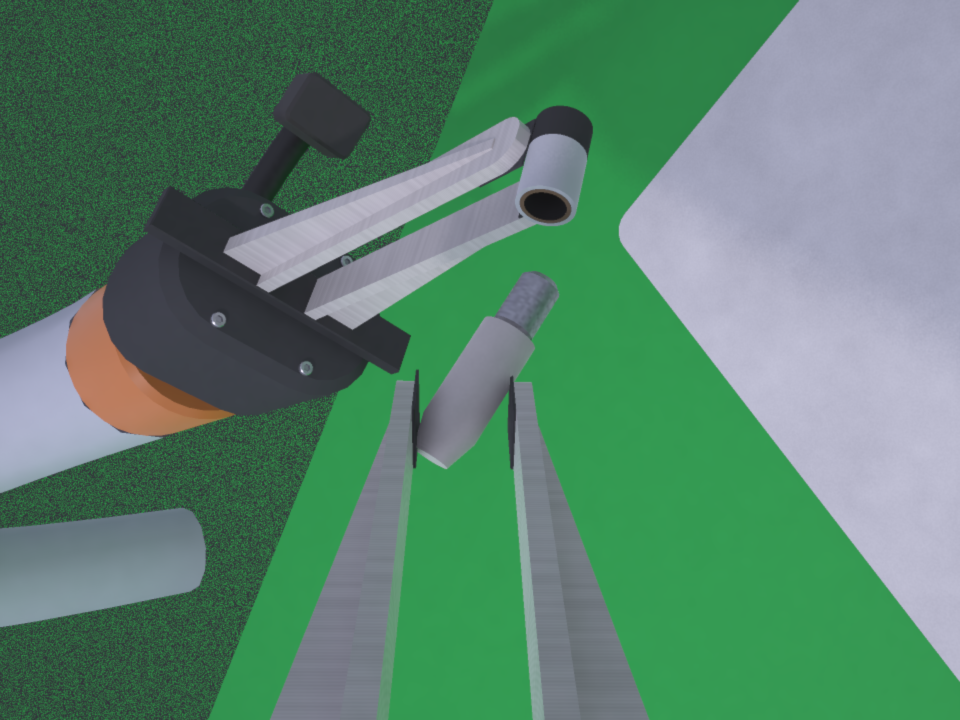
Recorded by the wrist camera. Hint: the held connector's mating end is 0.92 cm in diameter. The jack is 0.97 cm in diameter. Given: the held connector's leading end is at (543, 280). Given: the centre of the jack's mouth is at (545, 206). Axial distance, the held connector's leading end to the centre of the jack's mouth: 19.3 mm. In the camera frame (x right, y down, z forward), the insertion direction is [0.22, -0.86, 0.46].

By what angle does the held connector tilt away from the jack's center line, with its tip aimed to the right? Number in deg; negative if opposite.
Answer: +19
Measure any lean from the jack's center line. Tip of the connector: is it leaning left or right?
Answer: Right.
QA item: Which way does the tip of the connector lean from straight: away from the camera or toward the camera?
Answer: The tip leans 12° toward the camera.
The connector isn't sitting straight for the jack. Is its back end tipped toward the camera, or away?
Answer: Away
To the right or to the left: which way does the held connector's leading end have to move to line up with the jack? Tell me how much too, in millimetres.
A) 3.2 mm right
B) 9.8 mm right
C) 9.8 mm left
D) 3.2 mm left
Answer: D
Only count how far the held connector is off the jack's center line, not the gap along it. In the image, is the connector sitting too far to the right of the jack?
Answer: Yes
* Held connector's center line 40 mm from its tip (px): (442, 439)
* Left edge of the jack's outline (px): (524, 201)
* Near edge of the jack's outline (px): (548, 192)
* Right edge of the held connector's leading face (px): (556, 287)
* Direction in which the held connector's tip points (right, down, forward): [0.52, -0.82, 0.24]
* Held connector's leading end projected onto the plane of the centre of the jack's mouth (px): (559, 209)
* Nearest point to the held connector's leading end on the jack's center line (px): (528, 277)
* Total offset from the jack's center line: 3.2 mm
